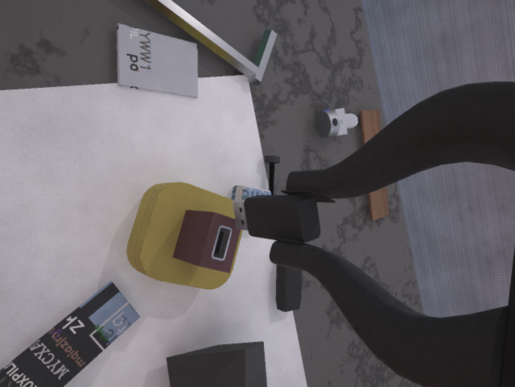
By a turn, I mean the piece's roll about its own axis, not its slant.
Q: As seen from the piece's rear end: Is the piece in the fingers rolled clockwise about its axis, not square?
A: no
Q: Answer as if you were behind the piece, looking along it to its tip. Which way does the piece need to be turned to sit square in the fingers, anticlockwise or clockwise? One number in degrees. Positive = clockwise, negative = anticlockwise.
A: 29
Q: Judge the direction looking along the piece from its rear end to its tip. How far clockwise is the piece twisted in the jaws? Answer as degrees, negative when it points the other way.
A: -29
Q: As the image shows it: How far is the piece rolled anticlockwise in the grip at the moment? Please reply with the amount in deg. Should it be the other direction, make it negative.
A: 29
